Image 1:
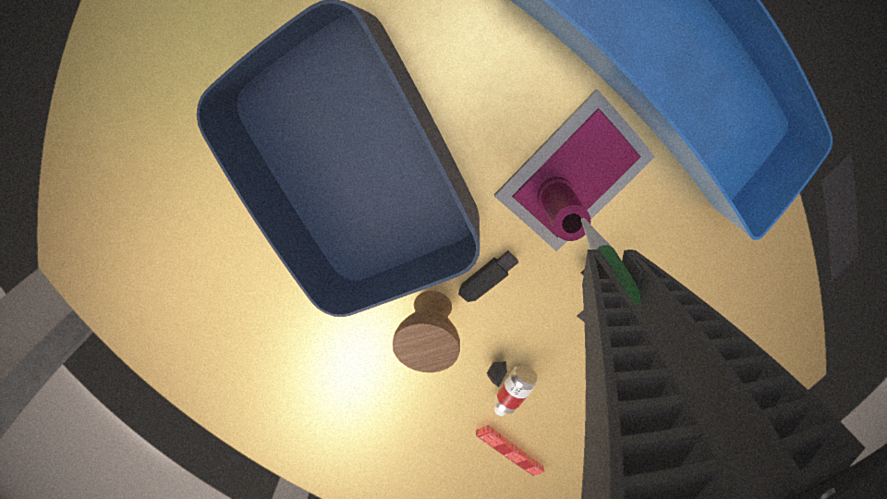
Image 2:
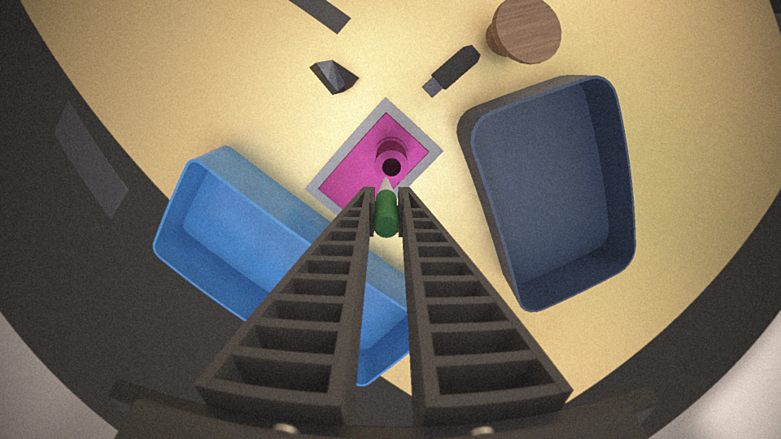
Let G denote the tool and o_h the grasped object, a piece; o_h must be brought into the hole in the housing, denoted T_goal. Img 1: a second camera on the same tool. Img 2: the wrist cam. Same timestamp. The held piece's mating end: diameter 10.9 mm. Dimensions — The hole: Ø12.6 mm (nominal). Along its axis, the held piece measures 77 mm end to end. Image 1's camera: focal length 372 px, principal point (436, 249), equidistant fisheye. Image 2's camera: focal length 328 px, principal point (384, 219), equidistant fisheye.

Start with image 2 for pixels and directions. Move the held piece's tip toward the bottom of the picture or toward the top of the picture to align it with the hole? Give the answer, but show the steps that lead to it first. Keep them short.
Tip at (385, 178), hole at (391, 167)
Gap along the axis ≈ 7.4 mm
Pushed straight in, it lands at (385, 175)
Its miss has a component of 8.3 px toward the bottom of the picture
Scale that way ≈ 1.46 px/mm
Offset = 8.3 / 1.46 = 5.7 mm
So: up
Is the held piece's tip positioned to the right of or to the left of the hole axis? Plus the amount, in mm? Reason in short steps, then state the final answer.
Tip at (385, 178), hole at (391, 167)
Gap along the axis ≈ 7.4 mm
Pushed straight in, it lands at (385, 175)
Its miss has a component of 5.6 px to the left
Scale that way ≈ 1.51 px/mm
Offset = 5.6 / 1.51 = 3.7 mm
So: 3.7 mm left
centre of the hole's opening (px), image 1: (572, 223)
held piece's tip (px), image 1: (582, 219)
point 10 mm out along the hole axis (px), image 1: (576, 230)
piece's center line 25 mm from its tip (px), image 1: (595, 239)
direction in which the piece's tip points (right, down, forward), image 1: [0.10, -0.47, 0.88]
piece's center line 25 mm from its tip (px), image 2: (386, 190)
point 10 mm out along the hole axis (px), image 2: (391, 171)
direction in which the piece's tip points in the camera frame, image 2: [0.00, -0.39, 0.92]
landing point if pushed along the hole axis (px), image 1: (579, 214)
